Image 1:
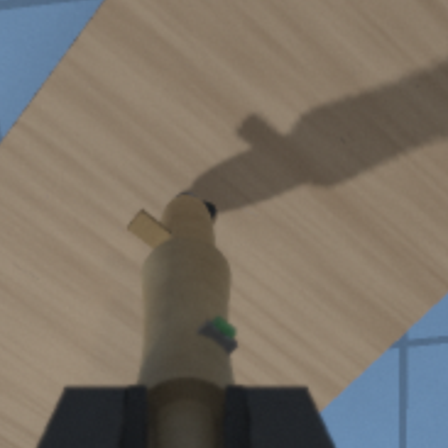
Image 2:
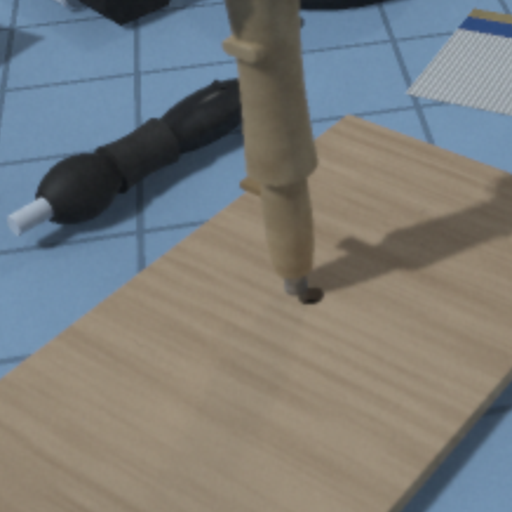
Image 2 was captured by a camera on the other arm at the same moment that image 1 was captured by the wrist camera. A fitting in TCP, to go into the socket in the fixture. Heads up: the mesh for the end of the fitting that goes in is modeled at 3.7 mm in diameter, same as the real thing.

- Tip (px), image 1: [186, 204]
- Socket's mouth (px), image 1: [202, 215]
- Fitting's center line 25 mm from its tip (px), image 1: [186, 281]
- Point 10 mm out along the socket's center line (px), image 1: [203, 244]
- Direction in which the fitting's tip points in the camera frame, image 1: [0.00, -0.59, 0.81]
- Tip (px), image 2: [296, 288]
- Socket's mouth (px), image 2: [310, 295]
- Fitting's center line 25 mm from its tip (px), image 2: [281, 161]
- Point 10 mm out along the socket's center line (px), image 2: [305, 246]
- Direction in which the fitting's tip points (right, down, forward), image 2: [0.03, 0.83, 0.55]
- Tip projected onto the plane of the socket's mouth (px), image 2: [296, 289]
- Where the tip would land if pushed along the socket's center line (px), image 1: [186, 203]

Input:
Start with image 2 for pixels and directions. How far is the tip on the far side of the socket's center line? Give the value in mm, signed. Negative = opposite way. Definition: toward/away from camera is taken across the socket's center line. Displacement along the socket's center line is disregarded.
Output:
2

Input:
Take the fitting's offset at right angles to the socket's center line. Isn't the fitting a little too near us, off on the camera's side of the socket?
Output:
No
